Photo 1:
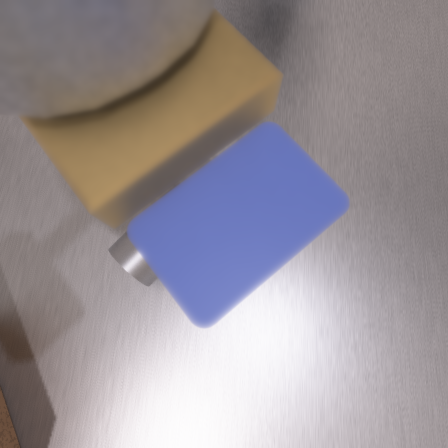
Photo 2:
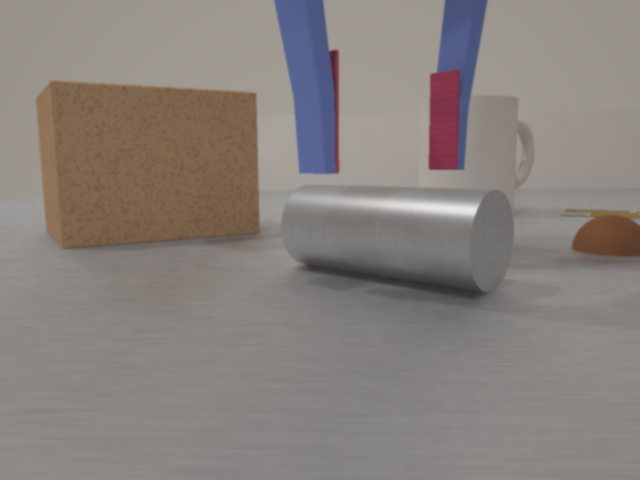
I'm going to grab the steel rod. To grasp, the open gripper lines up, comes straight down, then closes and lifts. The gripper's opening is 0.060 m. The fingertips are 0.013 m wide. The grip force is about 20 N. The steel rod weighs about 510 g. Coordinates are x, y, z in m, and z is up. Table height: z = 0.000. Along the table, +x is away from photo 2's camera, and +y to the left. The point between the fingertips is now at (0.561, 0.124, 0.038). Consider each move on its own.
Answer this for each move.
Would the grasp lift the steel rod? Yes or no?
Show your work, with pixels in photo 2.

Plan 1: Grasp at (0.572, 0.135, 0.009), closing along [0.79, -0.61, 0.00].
Open fingertips: (304, 257) and (394, 237)
Their height above the table: 0.009 m
Way in: clear.
The fingers overlap it by 0.023 m from their tips.
Width at the pads: 0.032 m
Once gripped, the pads press on it head-on.
Weight: about 510 g
Center of mass: (389, 231), 0.016 m horizontally from the middle of where it's gripped
The pads can hold that.
Answer: Yes

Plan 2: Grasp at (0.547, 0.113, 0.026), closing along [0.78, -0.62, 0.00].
Open fingertips: (378, 215) and (465, 202)
Their height above the table: 0.026 m
Way in: clear.
The fingers overlap it by 0.007 m from their tips.
They meet a corner or a slope.
That's too steep for friction to hold.
Answer: No
